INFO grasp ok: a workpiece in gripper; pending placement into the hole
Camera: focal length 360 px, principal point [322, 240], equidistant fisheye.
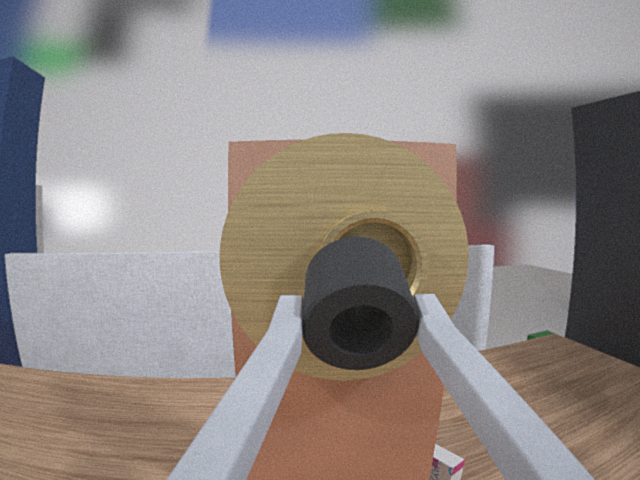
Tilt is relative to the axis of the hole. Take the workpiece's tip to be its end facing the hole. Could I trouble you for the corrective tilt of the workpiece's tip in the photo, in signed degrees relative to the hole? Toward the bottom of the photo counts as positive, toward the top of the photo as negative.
+21°
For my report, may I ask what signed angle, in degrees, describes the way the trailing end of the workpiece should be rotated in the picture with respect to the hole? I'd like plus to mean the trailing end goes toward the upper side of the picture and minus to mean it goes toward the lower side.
+21°
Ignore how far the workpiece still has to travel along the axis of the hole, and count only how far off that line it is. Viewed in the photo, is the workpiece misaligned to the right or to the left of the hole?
Left
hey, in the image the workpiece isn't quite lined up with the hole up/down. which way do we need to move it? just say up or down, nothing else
up
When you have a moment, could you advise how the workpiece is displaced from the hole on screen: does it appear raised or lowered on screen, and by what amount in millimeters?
Lowered, 2.6 mm
